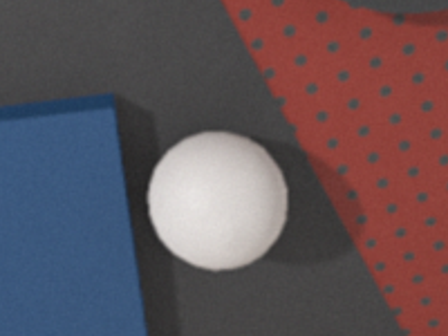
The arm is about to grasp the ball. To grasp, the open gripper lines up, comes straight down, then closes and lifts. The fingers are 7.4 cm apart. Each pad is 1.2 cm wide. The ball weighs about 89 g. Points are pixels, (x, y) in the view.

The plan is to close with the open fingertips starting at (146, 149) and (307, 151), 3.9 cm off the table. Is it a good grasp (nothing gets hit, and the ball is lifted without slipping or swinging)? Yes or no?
No
